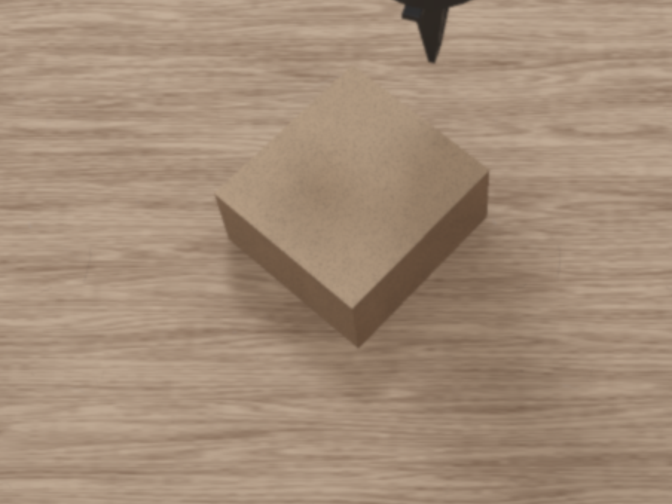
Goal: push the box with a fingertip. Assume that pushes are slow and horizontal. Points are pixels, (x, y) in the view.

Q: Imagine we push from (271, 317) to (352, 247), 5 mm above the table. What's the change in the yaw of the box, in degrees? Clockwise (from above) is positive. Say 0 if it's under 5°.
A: -12
